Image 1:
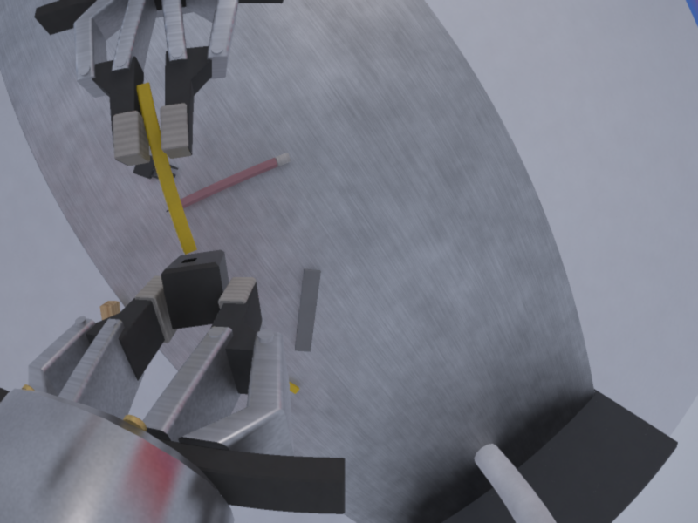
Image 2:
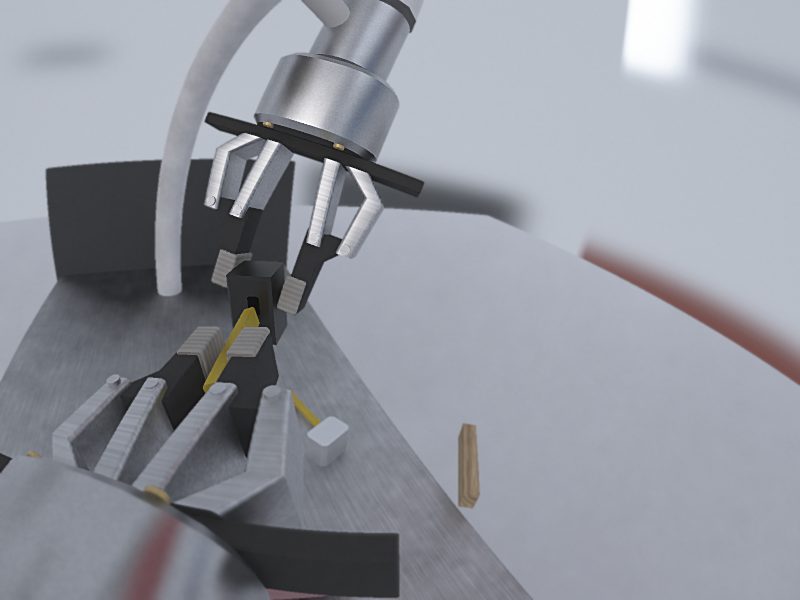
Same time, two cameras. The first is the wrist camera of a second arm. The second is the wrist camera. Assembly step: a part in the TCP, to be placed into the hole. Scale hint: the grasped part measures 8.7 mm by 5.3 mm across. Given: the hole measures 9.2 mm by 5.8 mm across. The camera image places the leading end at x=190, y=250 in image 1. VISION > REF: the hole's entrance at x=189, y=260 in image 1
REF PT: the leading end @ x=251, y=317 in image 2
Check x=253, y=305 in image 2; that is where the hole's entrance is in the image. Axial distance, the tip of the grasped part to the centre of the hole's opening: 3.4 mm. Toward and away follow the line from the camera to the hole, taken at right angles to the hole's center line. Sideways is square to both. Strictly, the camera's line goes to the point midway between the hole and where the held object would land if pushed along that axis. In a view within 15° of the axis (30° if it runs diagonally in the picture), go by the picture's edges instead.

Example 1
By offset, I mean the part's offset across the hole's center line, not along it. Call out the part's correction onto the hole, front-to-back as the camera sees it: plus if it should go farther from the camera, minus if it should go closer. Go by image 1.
-3.9 mm

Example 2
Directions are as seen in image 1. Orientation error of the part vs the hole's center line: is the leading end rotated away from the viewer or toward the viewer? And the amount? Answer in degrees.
5° away

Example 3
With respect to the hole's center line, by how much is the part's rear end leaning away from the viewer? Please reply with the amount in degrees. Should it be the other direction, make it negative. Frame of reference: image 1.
-5

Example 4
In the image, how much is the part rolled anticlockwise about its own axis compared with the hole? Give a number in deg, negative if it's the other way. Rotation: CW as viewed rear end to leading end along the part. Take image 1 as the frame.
16

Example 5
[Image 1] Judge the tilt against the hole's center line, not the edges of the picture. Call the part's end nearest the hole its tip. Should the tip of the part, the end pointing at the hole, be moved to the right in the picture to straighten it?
No

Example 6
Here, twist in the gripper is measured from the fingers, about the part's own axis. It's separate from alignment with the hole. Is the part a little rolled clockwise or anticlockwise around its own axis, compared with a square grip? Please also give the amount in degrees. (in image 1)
12° anticlockwise
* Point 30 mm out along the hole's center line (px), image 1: x=179, y=183
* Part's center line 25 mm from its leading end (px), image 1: x=169, y=191
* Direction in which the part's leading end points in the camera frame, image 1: [0.22, 0.90, 0.37]
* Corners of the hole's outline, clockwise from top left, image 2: x=246, y=296, x=258, y=296, x=260, y=315, x=248, y=314
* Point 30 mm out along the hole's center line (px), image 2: x=228, y=338
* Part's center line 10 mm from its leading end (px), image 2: x=247, y=324
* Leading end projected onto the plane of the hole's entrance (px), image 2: x=254, y=313
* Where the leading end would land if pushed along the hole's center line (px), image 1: x=191, y=258

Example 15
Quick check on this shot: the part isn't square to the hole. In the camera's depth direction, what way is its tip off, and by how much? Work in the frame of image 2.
Away from the camera, 12°

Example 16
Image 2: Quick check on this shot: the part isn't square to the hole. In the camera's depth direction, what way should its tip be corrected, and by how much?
Toward the camera, 12°
